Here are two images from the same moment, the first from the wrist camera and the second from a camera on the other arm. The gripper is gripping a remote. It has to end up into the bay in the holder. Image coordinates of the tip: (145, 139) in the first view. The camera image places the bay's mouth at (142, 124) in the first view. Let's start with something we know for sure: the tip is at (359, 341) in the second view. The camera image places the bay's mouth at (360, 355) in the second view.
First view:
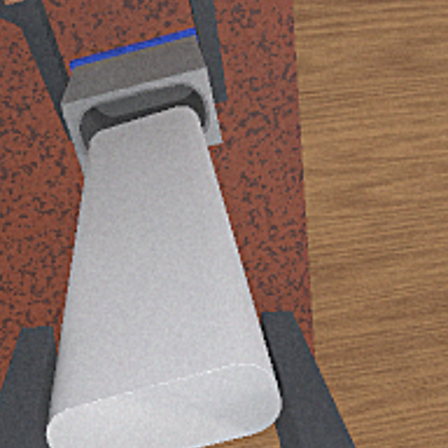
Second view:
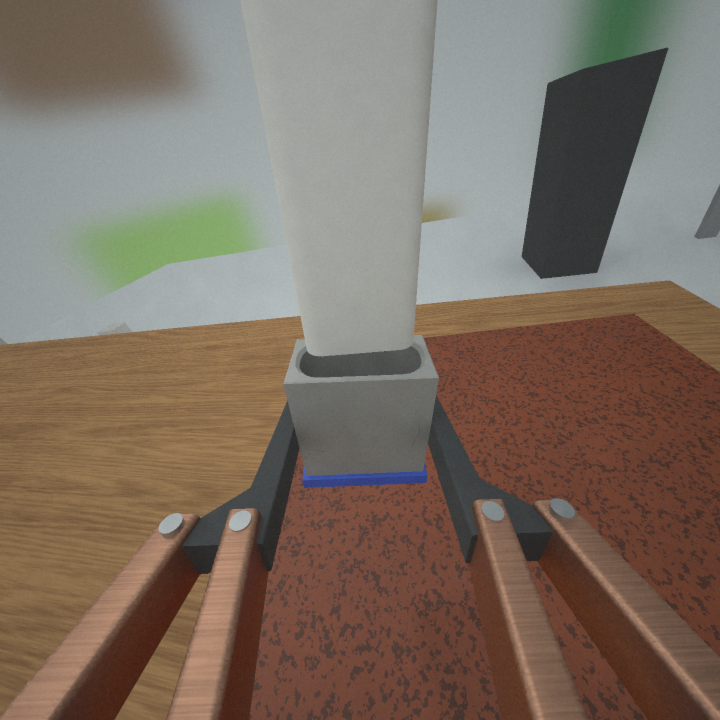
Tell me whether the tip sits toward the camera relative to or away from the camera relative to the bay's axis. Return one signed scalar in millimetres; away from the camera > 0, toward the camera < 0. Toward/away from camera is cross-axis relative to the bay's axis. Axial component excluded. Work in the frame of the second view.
3.6
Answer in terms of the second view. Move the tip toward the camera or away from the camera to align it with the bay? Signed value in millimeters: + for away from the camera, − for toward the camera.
-3.6
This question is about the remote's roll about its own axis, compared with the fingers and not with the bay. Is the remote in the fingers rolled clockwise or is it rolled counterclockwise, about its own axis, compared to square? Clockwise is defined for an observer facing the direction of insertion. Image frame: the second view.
counterclockwise
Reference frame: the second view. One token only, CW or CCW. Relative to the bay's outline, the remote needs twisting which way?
CW
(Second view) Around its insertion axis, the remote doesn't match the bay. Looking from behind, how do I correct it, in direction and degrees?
Clockwise by 3°
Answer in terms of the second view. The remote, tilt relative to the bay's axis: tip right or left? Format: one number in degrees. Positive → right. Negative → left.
1
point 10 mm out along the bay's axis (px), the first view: (142, 135)
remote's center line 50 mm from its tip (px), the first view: (150, 211)
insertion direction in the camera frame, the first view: [-0.02, -0.48, 0.88]
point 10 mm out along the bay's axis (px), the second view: (359, 328)
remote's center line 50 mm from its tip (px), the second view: (348, 149)
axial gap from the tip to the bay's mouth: 3.1 mm
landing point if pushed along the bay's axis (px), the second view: (360, 349)
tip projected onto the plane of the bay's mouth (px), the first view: (145, 135)
